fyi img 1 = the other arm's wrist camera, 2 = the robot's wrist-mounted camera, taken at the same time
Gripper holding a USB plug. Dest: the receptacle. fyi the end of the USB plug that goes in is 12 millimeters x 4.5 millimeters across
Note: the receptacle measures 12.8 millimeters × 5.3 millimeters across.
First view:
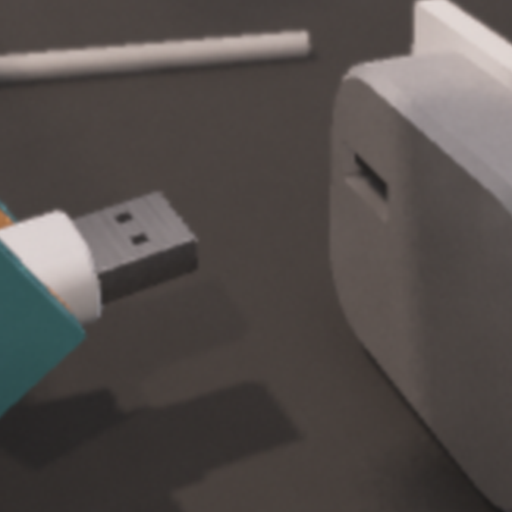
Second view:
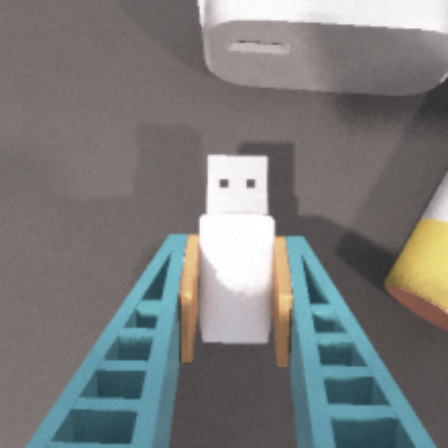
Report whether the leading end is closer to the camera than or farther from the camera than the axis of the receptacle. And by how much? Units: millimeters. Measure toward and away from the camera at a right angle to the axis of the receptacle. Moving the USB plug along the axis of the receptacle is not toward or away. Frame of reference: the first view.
3.1 mm farther
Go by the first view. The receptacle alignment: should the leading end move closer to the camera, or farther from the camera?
Closer
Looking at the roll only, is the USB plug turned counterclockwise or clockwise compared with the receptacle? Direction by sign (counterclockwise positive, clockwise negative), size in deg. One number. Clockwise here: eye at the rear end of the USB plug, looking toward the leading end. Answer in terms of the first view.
-1
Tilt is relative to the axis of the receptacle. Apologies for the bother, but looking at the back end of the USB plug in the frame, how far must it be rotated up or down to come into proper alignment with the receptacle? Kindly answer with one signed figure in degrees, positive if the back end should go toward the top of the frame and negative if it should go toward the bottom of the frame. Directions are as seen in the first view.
+6°
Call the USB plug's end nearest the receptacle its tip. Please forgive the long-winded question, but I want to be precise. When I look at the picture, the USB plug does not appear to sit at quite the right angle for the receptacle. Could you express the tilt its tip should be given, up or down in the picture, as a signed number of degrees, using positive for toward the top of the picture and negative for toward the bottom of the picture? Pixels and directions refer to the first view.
-6°
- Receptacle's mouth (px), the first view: (365, 181)
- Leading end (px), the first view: (179, 229)
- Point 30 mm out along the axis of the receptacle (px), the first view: (129, 233)
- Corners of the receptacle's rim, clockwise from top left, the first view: (344, 140), (388, 184), (387, 224), (343, 178)
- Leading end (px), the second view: (237, 157)
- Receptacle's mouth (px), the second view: (257, 47)
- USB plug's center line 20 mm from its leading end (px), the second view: (236, 258)
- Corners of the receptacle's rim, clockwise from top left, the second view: (226, 40), (288, 44), (287, 54), (226, 50)
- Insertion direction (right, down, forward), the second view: [0.08, -0.95, 0.31]
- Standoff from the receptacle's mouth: 23.3 mm
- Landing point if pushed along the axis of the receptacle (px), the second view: (246, 51)
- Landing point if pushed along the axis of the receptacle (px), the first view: (356, 189)
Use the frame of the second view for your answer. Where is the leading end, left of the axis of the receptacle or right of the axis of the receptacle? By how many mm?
2.3 mm left
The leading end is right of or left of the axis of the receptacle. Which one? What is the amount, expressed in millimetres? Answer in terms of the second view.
2.3 mm left
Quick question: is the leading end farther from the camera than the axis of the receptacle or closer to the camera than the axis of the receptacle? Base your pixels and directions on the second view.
Farther
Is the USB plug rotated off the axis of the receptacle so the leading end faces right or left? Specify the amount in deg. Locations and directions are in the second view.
3° left
